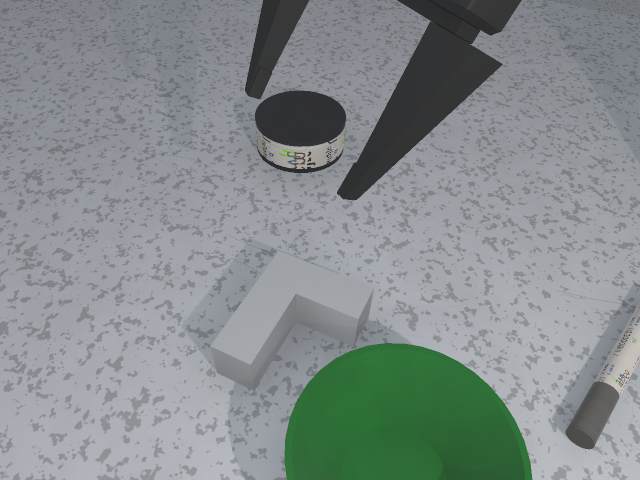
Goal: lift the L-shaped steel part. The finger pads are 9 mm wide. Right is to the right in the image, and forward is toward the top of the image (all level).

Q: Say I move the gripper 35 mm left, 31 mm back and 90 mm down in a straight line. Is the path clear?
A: Yes.
